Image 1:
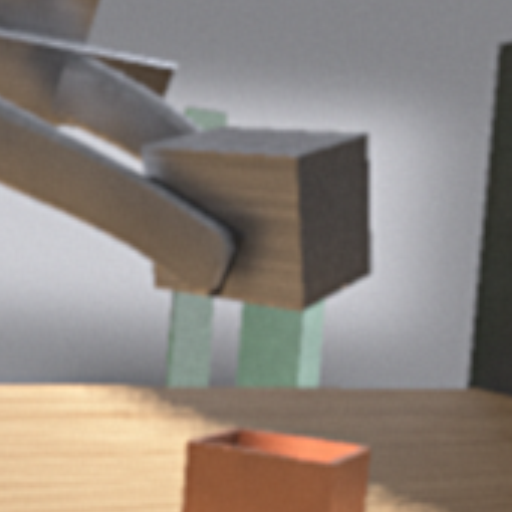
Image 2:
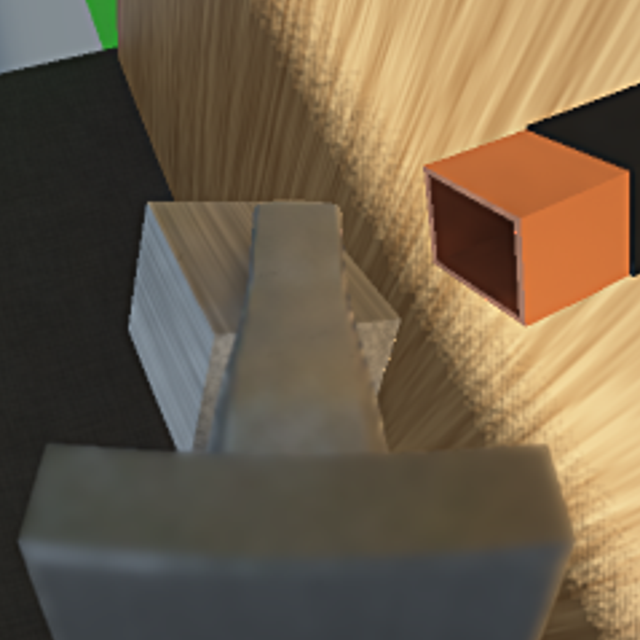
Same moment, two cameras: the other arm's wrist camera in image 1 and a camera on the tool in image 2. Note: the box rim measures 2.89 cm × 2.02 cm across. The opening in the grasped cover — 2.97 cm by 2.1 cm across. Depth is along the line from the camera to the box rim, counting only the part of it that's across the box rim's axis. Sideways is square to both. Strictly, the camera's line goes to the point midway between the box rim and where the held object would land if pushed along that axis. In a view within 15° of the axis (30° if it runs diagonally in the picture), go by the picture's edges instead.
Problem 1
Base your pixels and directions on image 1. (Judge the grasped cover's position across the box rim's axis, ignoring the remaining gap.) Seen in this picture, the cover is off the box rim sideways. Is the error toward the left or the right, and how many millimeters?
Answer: Toward the left, 5 mm
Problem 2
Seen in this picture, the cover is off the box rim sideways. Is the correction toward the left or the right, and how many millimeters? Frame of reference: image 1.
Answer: Toward the right, 5 mm
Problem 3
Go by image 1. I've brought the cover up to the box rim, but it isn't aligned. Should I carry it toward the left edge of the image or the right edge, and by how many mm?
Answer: The right edge, 5 mm
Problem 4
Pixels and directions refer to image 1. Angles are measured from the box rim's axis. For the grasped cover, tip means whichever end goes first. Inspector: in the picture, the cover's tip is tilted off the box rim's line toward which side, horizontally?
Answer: Right
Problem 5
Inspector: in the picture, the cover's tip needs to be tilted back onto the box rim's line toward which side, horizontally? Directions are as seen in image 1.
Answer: Left
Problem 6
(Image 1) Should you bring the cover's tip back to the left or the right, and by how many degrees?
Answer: The left, 7°
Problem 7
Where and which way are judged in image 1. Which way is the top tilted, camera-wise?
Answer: Toward the camera.
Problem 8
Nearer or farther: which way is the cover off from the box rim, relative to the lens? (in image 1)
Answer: Farther
